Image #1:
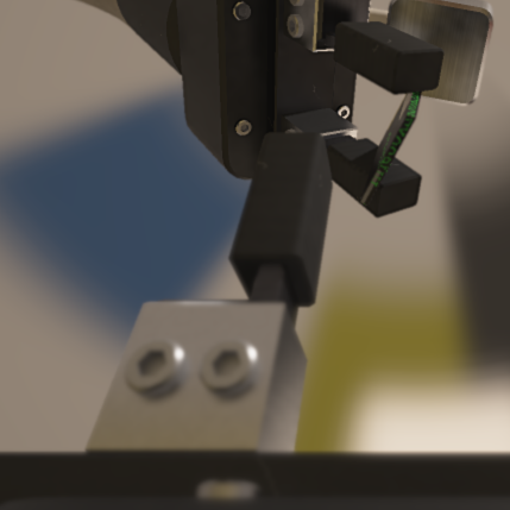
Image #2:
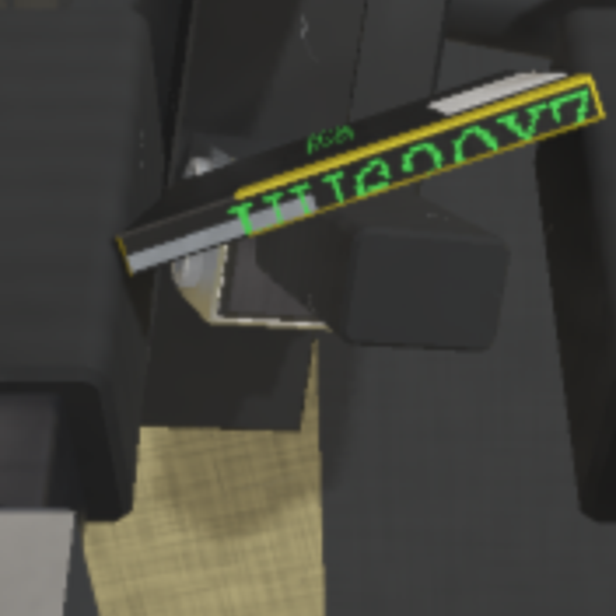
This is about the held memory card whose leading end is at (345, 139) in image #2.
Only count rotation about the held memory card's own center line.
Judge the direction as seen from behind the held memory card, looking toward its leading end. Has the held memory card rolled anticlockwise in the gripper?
yes
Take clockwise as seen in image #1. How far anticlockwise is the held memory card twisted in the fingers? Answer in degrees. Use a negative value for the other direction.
-19
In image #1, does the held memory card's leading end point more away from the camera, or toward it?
toward
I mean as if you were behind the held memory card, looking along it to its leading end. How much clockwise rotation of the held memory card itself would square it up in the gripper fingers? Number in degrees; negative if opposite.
19
